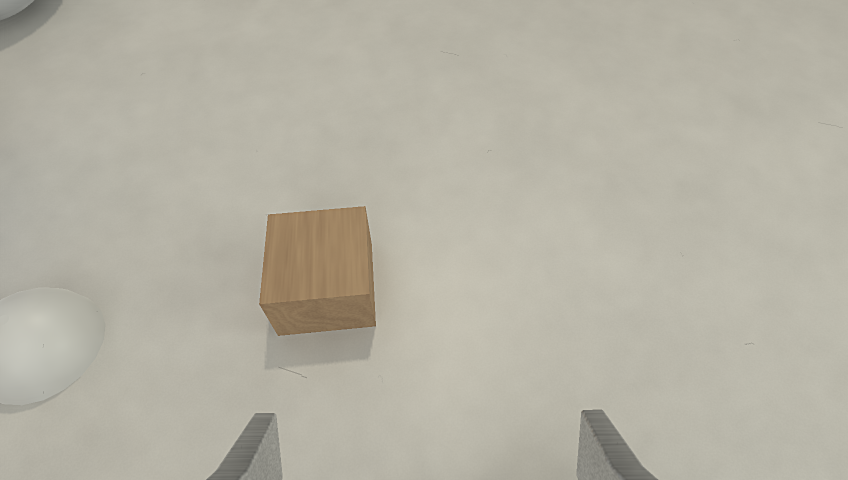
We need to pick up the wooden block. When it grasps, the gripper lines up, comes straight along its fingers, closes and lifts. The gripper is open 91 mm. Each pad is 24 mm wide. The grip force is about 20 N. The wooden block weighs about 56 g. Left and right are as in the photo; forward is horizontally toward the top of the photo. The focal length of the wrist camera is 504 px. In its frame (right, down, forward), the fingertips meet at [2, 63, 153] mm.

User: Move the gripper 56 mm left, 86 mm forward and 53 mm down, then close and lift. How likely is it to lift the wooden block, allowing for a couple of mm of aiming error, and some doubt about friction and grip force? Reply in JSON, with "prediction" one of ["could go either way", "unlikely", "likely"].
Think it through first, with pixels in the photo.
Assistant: Open fingertips: [220, 287] and [406, 285]
Their height above the table: 27 mm
Way in: clear.
The fingers overlap it by 15 mm from their tips.
Width at the pads: 51 mm
Once gripped, the pads press on it head-on.
Weight: about 56 g
Center of mass: [322, 270]
The pads can hold that.
Answer: {"prediction": "likely"}

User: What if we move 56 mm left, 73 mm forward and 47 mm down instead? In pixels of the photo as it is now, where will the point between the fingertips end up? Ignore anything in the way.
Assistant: [308, 304]

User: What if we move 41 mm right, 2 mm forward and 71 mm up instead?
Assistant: [645, 342]

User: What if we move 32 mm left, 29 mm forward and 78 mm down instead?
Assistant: [359, 420]

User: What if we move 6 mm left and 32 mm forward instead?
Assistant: [410, 346]

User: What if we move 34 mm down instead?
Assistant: [430, 468]

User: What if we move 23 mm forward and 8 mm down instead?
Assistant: [428, 382]

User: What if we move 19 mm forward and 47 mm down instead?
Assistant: [429, 422]
